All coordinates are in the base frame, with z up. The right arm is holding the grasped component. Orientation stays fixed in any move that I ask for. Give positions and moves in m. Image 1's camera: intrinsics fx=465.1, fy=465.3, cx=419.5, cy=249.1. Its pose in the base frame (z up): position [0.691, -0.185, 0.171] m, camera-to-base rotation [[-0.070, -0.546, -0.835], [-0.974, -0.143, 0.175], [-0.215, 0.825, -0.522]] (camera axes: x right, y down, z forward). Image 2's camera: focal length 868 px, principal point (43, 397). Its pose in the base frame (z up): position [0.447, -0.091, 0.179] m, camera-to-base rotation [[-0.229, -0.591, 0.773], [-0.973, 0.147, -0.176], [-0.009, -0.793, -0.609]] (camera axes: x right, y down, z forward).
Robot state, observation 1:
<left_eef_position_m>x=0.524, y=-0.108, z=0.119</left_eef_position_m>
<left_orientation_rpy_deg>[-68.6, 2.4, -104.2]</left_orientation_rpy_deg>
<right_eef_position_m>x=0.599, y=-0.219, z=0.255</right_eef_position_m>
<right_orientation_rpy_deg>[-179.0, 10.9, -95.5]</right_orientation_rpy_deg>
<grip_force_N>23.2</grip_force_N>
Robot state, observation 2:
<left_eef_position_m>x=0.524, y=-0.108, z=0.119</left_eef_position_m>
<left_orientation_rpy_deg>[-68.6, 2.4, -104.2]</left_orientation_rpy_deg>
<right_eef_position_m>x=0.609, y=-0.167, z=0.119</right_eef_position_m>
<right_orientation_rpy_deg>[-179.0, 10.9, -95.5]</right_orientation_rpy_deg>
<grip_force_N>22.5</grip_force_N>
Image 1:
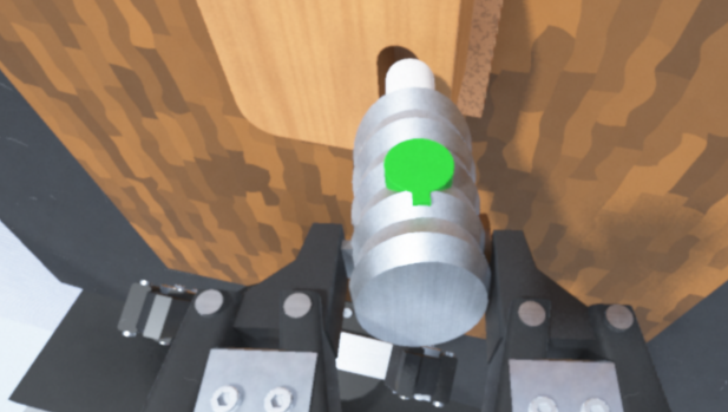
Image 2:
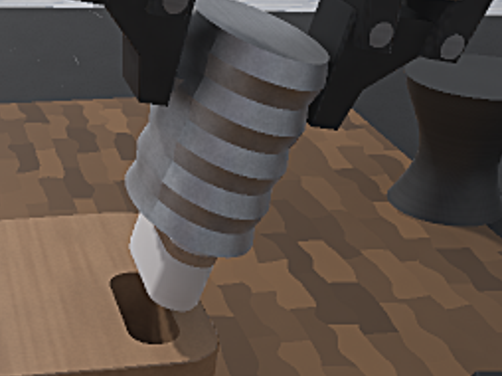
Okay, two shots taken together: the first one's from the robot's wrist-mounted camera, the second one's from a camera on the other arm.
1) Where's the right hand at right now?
x=0.609, y=-0.167, z=0.119

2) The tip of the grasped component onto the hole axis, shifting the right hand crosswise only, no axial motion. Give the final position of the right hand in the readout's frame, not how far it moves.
x=0.607, y=-0.162, z=0.119

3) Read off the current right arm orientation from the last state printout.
[-179.0, 10.9, -95.5]

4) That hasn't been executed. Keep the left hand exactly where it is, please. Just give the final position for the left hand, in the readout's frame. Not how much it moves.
x=0.524, y=-0.108, z=0.119
